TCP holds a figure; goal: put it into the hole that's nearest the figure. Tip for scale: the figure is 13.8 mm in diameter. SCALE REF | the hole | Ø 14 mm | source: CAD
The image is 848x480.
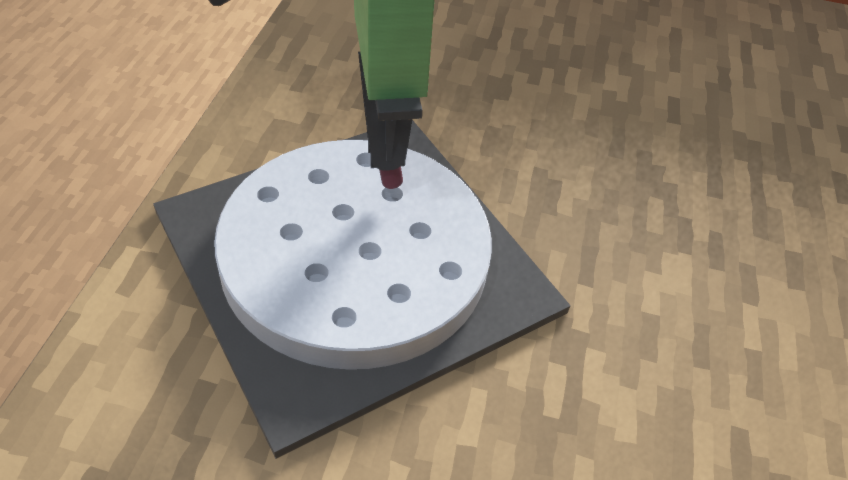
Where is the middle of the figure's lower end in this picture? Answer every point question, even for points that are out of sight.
x=392, y=181
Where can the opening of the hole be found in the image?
x=392, y=193
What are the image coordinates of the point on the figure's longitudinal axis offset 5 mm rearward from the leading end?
x=391, y=176
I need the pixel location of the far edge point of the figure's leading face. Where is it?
x=392, y=174
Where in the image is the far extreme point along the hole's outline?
x=392, y=186
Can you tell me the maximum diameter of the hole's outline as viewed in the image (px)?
22 px
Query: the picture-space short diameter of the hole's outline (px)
15 px
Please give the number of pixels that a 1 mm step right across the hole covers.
1.5
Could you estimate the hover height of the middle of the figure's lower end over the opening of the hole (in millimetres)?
13 mm
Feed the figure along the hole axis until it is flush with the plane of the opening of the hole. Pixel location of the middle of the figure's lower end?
x=391, y=195
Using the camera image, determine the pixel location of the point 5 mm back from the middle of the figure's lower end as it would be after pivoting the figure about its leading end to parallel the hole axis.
x=392, y=175
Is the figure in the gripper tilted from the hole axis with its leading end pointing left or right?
right
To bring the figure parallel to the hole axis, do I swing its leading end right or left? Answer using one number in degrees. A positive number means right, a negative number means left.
-10
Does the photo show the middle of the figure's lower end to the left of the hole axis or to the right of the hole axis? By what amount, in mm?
0 mm
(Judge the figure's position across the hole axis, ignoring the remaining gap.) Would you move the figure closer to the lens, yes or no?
No
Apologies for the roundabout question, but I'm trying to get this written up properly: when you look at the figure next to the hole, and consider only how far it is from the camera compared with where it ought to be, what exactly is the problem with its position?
It's too close to the camera
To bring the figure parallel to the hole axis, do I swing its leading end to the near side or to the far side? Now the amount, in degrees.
near side, 1°
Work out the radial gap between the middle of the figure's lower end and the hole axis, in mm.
2 mm
